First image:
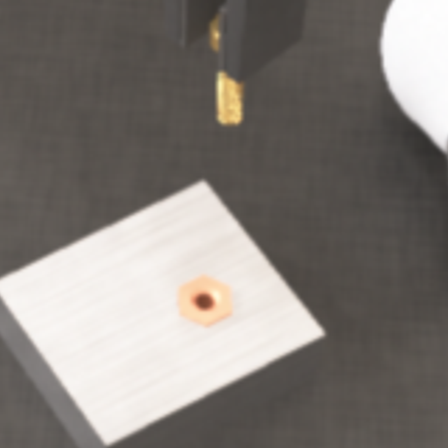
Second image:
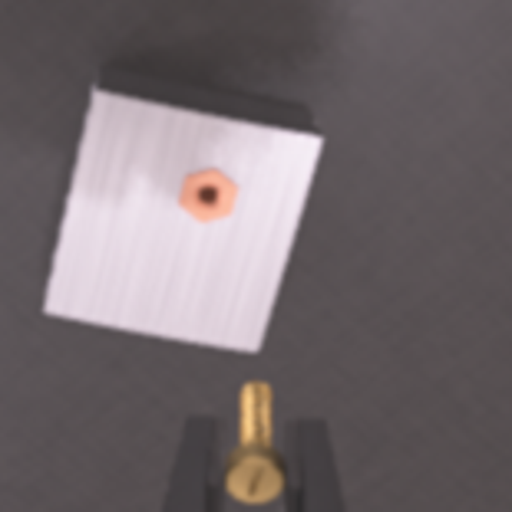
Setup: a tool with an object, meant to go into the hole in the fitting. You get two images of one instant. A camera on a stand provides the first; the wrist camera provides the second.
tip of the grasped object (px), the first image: [230, 117]
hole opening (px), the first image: [205, 299]
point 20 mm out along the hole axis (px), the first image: [209, 253]
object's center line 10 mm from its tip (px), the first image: [231, 85]
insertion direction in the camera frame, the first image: [0.03, 0.58, 0.82]
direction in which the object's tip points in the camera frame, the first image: [0.06, 0.66, 0.74]
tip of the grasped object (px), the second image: [257, 392]
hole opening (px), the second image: [208, 197]
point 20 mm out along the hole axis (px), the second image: [212, 233]
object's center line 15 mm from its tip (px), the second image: [255, 437]
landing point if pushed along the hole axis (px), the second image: [228, 206]
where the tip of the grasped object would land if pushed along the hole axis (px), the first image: [211, 316]
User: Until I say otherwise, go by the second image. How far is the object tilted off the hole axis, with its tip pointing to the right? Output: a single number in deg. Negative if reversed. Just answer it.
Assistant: 5
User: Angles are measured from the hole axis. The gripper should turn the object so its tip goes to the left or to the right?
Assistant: So the tip goes to the left.
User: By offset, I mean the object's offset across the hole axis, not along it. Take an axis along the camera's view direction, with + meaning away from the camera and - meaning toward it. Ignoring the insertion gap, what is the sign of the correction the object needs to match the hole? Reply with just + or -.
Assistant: -
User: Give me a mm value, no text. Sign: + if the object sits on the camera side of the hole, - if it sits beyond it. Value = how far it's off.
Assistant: -3.2
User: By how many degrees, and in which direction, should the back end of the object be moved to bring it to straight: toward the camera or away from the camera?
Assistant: 4°, away from the camera
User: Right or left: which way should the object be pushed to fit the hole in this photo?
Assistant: It should be pushed to the left.
